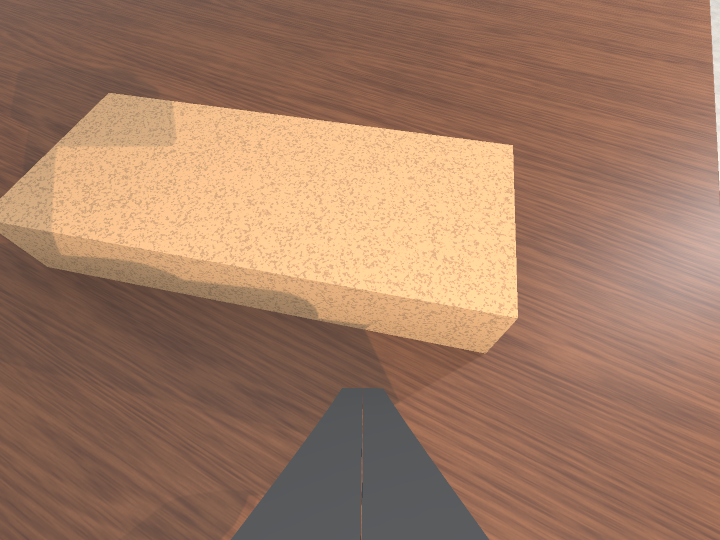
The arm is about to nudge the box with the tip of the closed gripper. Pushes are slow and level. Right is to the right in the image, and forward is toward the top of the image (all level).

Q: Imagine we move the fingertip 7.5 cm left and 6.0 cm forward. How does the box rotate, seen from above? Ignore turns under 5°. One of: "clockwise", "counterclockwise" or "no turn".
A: clockwise

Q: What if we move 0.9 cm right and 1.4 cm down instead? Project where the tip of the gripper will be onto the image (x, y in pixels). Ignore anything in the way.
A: (388, 408)

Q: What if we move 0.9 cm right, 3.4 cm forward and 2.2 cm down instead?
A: (384, 324)

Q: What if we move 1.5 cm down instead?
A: (362, 408)

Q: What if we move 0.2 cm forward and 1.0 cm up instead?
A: (362, 386)
